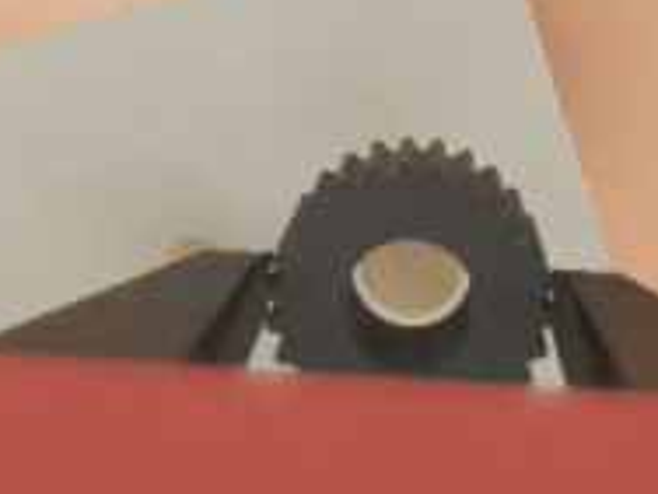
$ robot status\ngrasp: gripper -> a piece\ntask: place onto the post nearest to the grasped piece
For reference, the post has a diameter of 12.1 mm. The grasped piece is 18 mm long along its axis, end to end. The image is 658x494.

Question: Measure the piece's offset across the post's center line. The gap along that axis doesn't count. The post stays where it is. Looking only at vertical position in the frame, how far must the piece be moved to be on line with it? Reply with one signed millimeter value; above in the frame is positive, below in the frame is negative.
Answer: -3.8 mm
